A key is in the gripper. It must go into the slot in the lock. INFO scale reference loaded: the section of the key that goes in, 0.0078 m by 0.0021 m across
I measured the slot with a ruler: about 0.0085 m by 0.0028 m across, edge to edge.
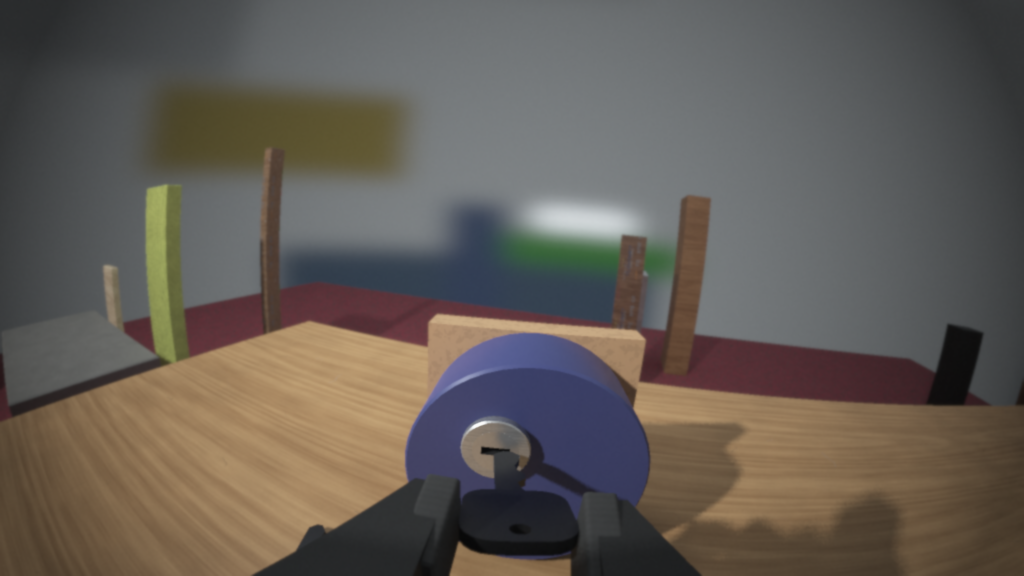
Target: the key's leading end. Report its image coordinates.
[507, 454]
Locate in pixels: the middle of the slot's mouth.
[495, 451]
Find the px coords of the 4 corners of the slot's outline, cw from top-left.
[481, 446], [510, 449], [509, 457], [480, 454]
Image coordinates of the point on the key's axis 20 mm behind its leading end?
[511, 482]
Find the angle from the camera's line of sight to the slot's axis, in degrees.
34
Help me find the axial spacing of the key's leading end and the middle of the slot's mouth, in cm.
0.23
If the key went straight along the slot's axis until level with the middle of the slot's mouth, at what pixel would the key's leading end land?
[507, 450]
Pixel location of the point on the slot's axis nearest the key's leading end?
[494, 456]
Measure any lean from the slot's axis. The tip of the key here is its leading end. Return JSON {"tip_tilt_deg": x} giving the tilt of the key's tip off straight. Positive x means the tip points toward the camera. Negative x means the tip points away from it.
{"tip_tilt_deg": -15}
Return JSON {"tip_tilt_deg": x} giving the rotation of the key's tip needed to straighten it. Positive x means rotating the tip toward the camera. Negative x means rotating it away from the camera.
{"tip_tilt_deg": 15}
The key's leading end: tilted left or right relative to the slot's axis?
left
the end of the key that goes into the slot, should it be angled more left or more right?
right
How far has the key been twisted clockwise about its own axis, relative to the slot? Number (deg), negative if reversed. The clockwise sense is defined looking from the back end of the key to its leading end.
0
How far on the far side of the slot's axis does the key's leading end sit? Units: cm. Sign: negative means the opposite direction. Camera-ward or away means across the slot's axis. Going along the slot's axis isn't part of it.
-0.10
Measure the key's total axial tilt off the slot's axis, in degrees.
15
